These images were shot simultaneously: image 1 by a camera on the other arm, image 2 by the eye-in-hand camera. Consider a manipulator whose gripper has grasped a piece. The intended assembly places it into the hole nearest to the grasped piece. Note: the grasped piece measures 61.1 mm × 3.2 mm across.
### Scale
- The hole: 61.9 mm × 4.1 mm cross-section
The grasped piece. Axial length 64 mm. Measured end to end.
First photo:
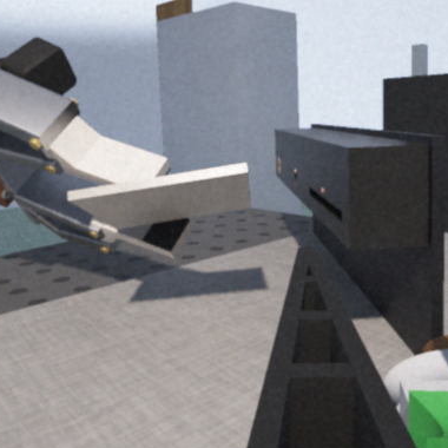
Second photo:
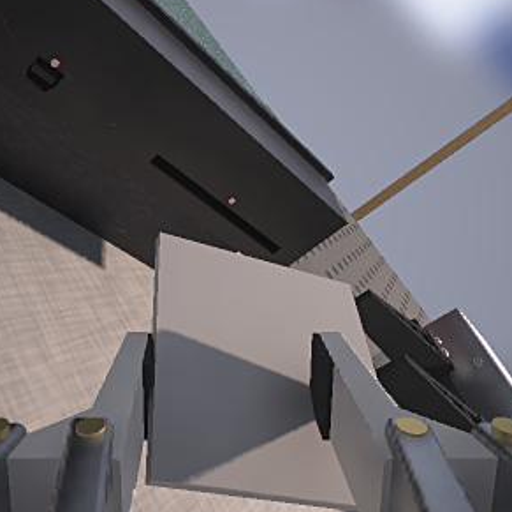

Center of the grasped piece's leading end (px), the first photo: [249, 188]
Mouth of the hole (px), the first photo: [323, 202]
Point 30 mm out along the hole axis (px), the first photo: [251, 205]
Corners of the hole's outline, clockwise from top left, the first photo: [309, 186], [342, 211], [342, 223], [309, 194]
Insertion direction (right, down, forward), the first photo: [1.00, -0.04, 0.06]
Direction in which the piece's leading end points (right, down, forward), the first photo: [0.99, -0.16, 0.02]
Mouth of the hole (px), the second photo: [221, 209]
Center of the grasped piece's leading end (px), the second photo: [257, 262]
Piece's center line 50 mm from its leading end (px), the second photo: [281, 434]
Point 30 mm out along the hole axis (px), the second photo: [237, 273]
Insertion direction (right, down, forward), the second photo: [-0.13, -0.65, 0.75]
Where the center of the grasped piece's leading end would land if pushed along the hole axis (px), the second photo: [238, 197]
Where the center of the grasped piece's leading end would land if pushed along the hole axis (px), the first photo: [323, 185]
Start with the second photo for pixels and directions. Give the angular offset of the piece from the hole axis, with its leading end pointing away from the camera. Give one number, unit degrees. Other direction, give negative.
-2.1
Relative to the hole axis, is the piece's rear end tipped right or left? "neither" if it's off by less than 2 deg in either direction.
Left
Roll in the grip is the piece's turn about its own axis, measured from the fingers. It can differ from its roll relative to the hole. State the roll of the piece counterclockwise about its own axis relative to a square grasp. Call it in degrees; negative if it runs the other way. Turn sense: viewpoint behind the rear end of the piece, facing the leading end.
-23.3
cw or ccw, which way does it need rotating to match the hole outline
cw
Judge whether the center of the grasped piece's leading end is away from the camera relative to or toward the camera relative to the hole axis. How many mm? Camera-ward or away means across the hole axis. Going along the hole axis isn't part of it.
Toward, 3 mm
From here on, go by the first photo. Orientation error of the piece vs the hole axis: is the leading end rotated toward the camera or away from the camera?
Toward
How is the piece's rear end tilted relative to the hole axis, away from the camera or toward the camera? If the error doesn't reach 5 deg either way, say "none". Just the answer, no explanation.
none
